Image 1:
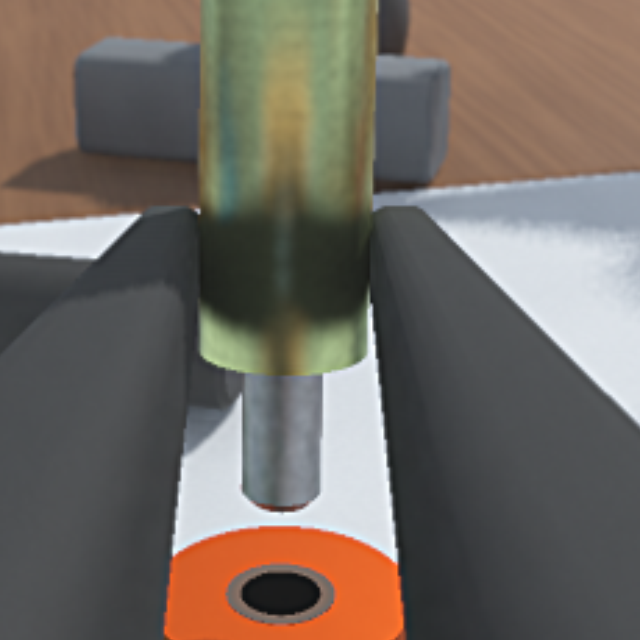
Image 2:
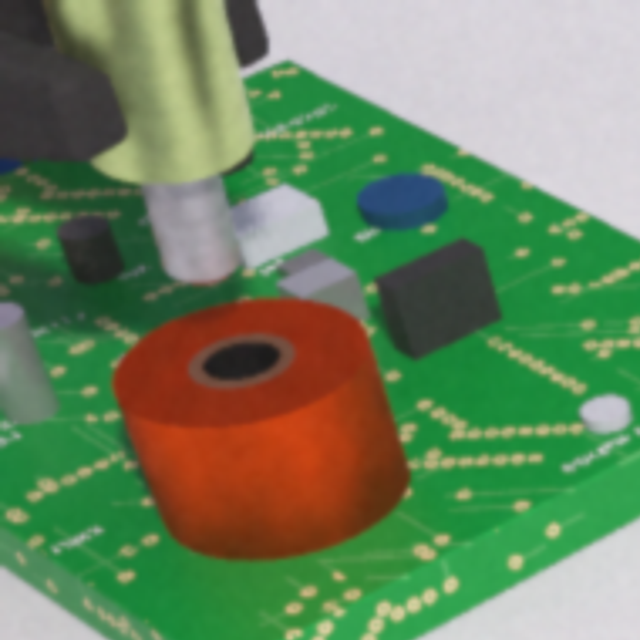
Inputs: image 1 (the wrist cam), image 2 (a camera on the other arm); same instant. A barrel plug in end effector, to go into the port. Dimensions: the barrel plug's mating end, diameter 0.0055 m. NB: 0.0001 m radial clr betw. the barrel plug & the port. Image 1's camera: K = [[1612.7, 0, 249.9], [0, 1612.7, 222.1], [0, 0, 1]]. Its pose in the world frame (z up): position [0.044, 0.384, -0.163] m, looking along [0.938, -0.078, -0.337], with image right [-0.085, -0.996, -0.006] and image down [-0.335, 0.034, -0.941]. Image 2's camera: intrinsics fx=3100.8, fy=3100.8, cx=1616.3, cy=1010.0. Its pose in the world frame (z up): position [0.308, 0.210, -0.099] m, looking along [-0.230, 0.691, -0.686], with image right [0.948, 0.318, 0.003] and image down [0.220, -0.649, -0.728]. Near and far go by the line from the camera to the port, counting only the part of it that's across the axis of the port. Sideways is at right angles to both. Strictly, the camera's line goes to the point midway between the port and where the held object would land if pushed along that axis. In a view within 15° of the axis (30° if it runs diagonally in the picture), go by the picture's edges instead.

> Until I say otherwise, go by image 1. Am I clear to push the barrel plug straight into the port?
Not yet. Swing the barrel plug's tail end 7 degrees closer to the camera, pivoting on its leading end. Shift the barrel plug 0.6 mm farther from the camera. Then guide it straight in.

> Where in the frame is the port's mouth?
(280, 593)

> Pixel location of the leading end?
(280, 501)

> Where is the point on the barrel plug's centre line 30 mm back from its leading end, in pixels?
(287, 69)

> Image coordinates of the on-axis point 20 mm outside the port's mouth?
(280, 335)

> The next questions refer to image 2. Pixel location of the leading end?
(204, 269)

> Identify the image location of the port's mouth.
(241, 361)

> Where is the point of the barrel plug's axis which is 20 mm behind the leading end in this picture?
(140, 27)

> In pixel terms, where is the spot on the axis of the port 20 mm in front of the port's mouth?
(158, 120)

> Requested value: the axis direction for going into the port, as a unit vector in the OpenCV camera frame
[0.00, 0.73, 0.69]

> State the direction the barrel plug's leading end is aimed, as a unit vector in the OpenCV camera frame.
[-0.11, 0.68, 0.73]

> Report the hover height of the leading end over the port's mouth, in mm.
7.7 mm

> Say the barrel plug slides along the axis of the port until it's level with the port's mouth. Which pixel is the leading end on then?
(235, 359)

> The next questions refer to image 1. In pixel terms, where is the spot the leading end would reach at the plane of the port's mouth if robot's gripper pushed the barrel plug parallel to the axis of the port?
(280, 598)

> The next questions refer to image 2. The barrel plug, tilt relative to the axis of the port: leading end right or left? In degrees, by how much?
Left, 4 degrees

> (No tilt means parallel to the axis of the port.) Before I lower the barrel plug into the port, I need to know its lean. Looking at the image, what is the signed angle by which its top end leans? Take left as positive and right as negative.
-4°
